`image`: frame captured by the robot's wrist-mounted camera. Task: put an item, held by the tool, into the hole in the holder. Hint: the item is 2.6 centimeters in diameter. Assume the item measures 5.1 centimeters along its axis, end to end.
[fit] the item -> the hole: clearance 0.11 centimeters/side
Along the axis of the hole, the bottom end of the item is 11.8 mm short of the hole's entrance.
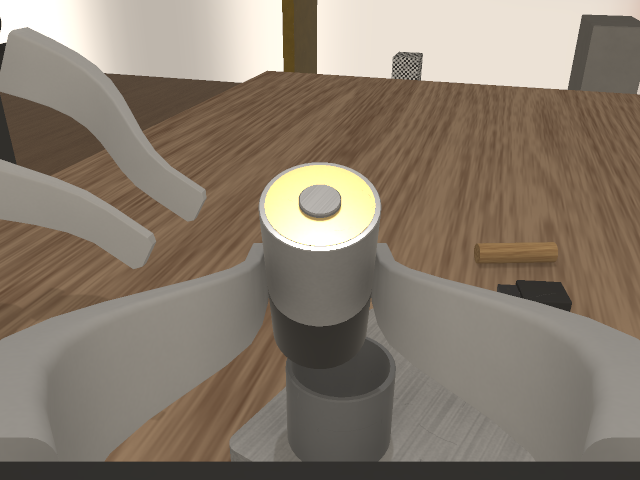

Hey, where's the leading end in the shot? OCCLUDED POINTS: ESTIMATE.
(319, 327)

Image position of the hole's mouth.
(340, 363)

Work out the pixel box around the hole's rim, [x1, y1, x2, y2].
[291, 334, 390, 397]

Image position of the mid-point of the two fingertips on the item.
(320, 271)

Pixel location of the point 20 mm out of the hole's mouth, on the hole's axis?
(342, 303)

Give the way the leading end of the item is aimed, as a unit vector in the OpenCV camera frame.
[0.00, 0.64, 0.77]

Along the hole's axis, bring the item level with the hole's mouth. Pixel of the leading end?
(319, 361)

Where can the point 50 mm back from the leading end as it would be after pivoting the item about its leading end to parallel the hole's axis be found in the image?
(321, 153)

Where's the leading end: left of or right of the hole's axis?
left

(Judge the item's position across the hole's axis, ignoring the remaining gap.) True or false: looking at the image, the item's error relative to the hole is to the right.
False

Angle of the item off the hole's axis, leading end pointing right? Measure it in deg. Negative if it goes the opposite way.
0

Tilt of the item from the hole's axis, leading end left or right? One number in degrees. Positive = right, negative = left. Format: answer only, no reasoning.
0

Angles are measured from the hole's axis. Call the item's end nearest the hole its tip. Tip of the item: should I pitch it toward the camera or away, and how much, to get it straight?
Toward, 24°

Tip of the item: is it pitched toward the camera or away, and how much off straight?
Away, 24°
